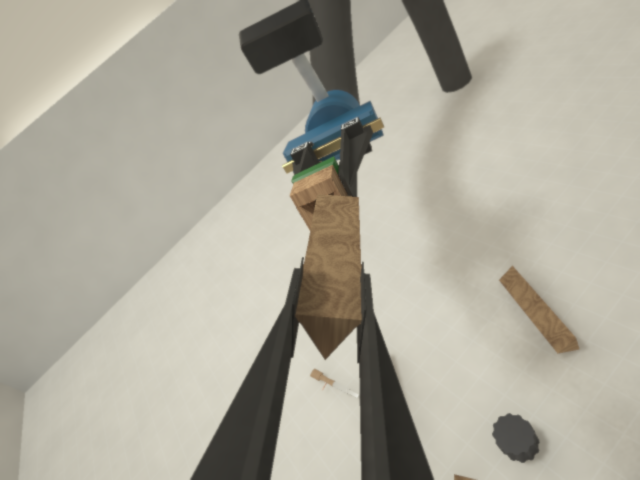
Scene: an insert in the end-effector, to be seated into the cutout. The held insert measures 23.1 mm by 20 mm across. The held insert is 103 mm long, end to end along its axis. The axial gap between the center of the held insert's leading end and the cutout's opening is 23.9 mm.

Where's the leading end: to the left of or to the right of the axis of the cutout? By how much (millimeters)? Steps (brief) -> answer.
Leading end at (337, 206), cutout at (322, 208)
Gap along the axis ≈ 23.9 mm
Pushed straight in, it lands at (338, 190)
Its miss has a component of 14.2 px to the right
Scale that way ≈ 1.61 px/mm
Offset = 14.2 / 1.61 = 8.8 mm
Answer: 8.8 mm right

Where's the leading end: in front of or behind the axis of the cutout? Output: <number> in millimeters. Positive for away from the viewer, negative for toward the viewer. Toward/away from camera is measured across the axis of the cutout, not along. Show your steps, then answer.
Leading end at (337, 206), cutout at (322, 208)
Gap along the axis ≈ 23.9 mm
Pushed straight in, it lands at (338, 190)
Its miss has a component of 20.3 px toward the viewer
Scale that way ≈ 1.48 px/mm
Offset = 20.3 / 1.48 = 13.7 mm
Answer: -13.7

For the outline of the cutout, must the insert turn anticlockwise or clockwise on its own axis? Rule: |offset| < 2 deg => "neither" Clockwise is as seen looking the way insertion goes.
Anticlockwise
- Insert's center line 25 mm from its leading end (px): (335, 227)
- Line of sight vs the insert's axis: 25 deg
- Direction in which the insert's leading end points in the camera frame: [0.07, -0.49, 0.87]
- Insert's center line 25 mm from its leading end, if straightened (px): (335, 227)
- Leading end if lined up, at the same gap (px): (319, 226)
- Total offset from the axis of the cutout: 16.3 mm
